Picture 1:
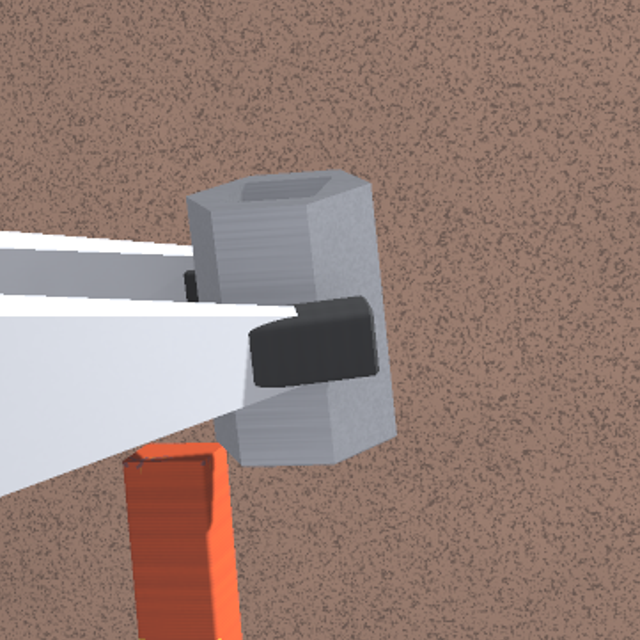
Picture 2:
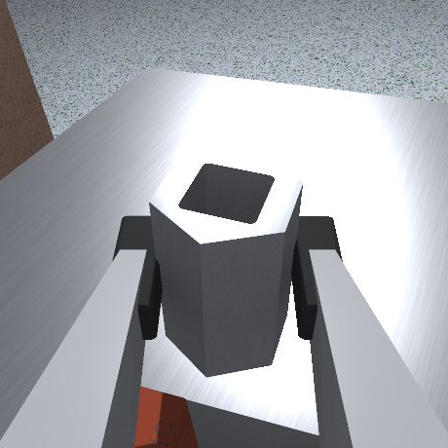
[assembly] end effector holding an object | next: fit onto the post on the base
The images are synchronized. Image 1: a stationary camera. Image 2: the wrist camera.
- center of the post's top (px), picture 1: (174, 452)
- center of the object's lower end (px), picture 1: (305, 439)
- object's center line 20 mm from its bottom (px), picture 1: (289, 303)
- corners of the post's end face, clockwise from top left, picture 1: (120, 462), (147, 443), (227, 442), (202, 461)
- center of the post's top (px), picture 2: (143, 419)
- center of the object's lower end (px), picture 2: (227, 325)
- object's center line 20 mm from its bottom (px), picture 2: (227, 259)
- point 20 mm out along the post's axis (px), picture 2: (119, 355)
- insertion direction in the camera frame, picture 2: [0.09, 0.77, 0.63]
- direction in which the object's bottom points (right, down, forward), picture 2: [-0.01, 0.75, 0.66]
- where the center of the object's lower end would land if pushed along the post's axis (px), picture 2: (229, 336)
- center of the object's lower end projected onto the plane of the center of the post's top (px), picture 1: (307, 464)
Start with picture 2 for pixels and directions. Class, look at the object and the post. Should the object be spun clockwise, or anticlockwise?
clockwise
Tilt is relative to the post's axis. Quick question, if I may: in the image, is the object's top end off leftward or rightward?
It is off 5° rightward.
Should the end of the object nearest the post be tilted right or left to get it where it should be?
right
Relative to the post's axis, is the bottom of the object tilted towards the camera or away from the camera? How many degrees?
4 degrees away
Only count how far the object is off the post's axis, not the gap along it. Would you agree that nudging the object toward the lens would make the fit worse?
No
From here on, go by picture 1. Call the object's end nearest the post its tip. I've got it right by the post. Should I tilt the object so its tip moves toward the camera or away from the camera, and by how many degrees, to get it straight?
Tip toward the camera, 6°
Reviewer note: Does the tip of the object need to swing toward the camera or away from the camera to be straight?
The tip needs to swing 6° toward the camera.
